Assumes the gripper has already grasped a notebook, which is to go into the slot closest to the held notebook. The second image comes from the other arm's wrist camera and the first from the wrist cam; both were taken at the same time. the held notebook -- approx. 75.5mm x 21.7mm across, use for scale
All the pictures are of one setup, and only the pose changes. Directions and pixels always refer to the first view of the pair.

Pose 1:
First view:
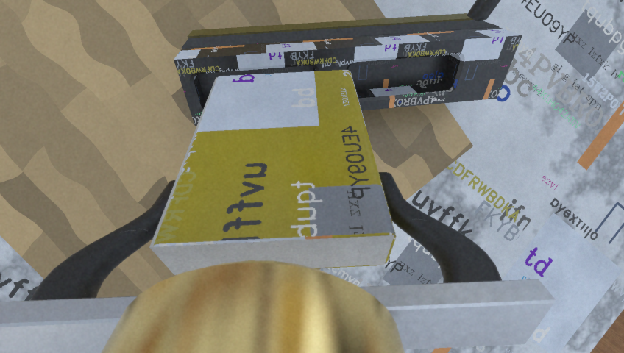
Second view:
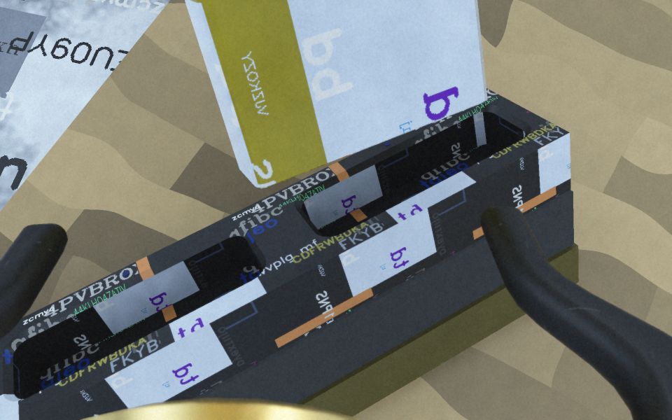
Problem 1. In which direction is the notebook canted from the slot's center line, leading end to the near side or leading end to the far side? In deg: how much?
Near side, 8 degrees

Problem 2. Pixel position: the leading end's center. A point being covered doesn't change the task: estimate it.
(285, 90)

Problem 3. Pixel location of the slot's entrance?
(258, 90)

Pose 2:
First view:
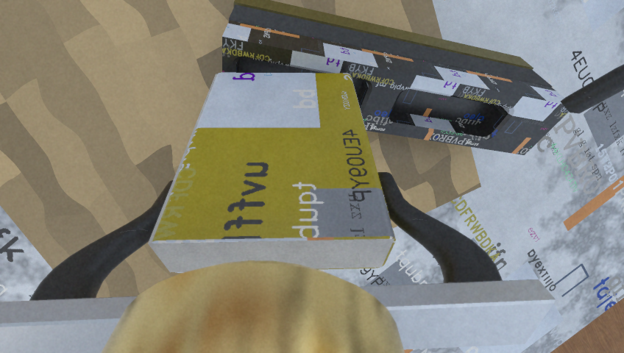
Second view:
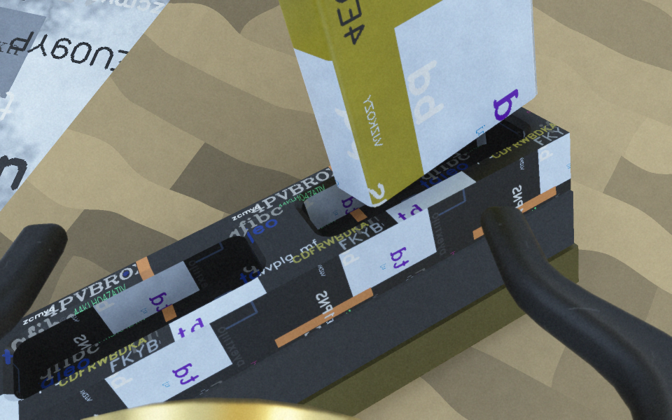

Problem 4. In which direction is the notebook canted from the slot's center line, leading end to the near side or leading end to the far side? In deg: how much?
0 degrees

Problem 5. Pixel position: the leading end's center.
(285, 90)

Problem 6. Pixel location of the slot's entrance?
(302, 90)

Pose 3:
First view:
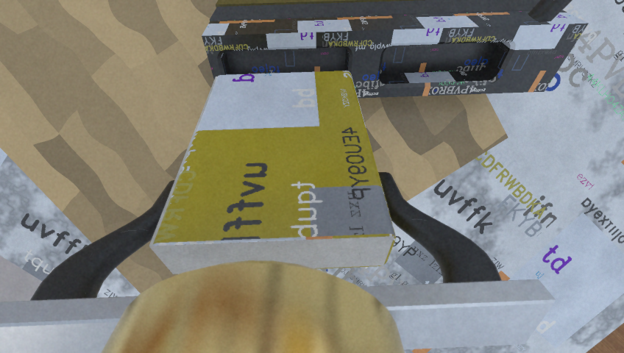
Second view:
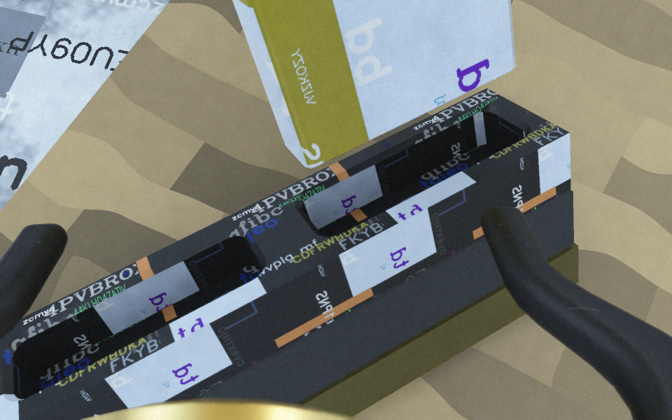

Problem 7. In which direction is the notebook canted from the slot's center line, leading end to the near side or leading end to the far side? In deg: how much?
0 degrees

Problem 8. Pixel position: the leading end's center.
(285, 90)

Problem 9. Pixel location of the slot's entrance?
(286, 70)

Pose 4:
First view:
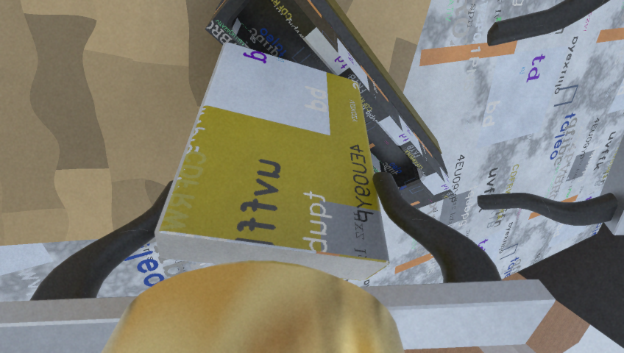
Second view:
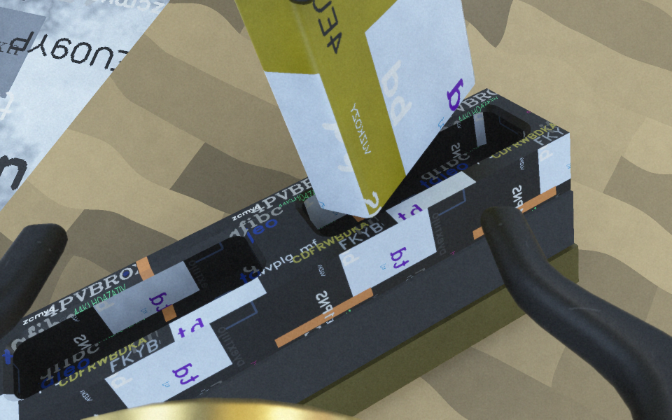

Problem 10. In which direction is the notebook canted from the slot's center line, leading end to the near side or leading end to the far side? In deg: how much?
Near side, 2 degrees

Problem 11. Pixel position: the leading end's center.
(291, 79)

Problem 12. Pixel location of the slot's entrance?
(297, 67)

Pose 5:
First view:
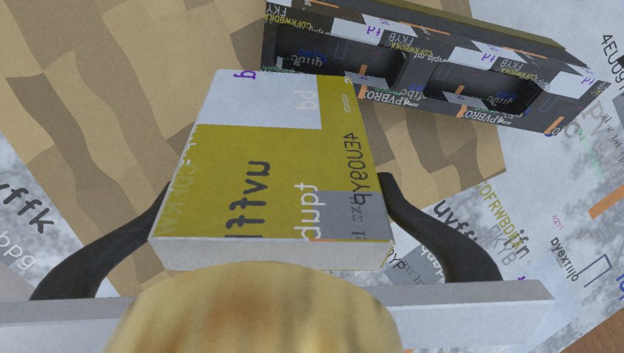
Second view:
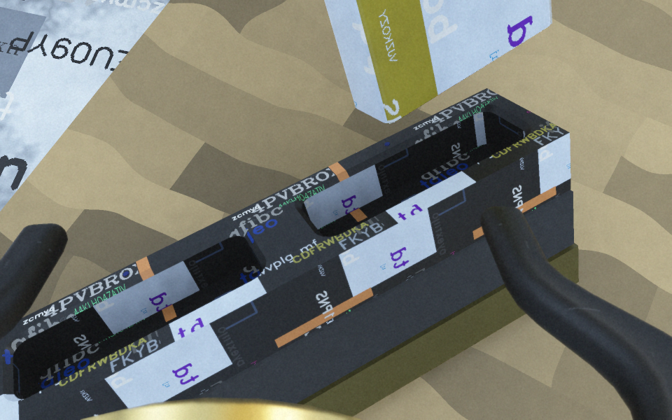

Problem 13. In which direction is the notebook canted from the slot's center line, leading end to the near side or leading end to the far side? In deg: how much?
0 degrees

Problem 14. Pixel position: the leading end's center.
(285, 90)

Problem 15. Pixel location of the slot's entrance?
(339, 61)

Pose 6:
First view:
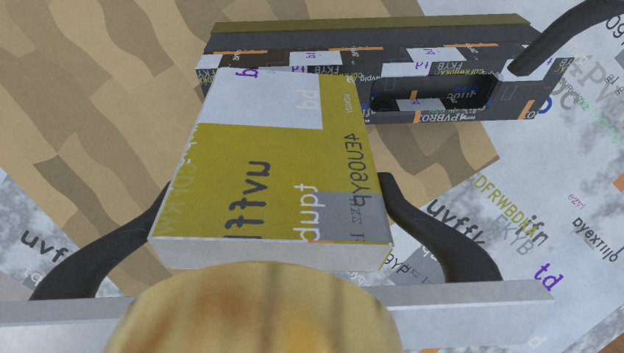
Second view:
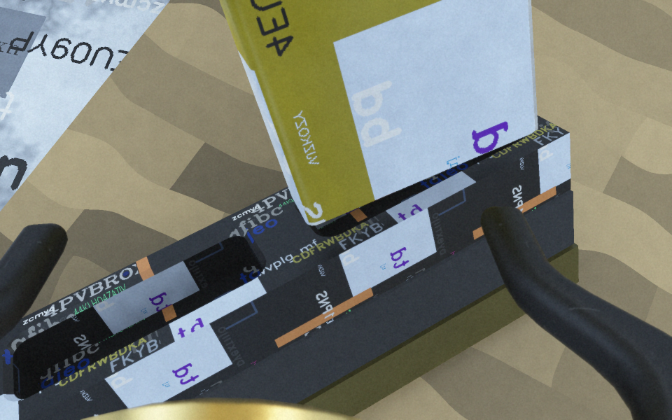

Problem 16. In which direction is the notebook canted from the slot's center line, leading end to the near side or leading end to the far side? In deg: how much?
0 degrees

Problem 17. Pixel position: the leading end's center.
(287, 88)

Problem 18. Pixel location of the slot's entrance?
(278, 100)
